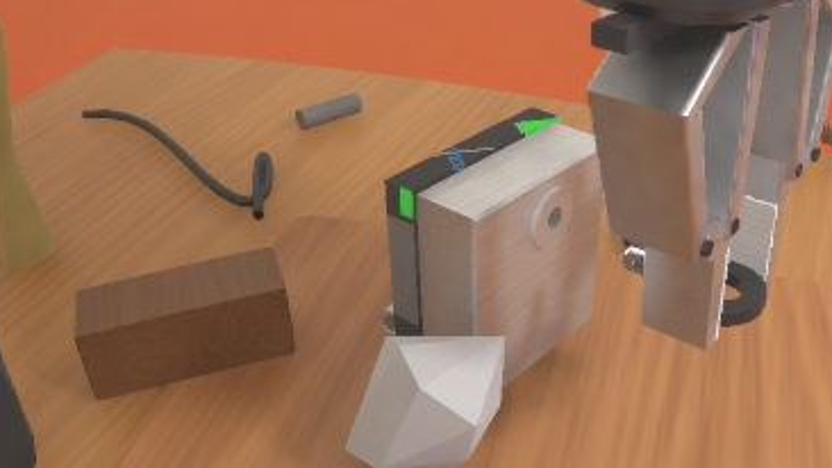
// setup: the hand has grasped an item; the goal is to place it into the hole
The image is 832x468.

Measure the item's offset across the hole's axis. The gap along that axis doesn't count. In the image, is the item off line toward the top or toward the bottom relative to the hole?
Toward the bottom

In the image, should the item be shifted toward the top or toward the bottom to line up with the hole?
Toward the top

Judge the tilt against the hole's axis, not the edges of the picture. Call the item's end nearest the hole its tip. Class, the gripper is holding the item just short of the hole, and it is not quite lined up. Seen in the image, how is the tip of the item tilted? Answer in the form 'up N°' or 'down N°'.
down 2°
